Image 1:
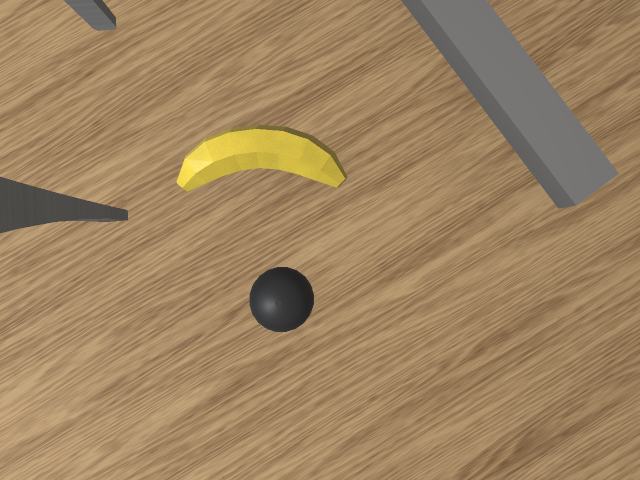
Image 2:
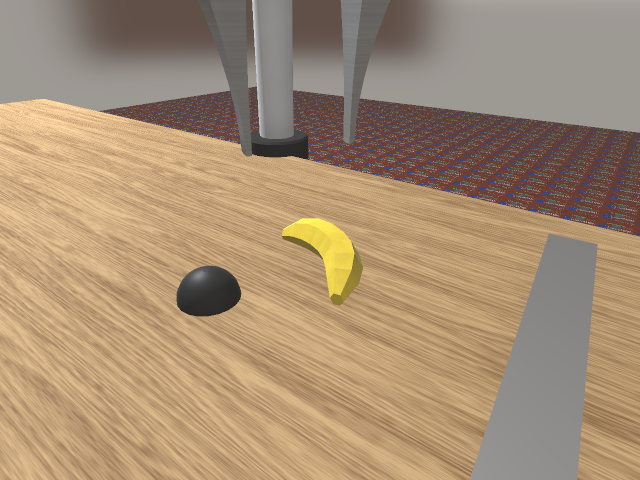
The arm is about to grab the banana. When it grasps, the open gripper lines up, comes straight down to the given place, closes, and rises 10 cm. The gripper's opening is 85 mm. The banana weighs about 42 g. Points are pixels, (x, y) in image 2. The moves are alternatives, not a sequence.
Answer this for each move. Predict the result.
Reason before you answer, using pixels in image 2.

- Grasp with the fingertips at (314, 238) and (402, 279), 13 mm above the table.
Way in: a finger hits the banana at (317, 224).
Answer: A finger hits the banana on the way in.

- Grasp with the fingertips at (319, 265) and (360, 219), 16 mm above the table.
Way in: clear.
The fingers overlap it by 9 mm from their tips.
They meet a corner or a slope.
That's too steep for friction to hold.
Answer: It slips out of the fingers as they lift.
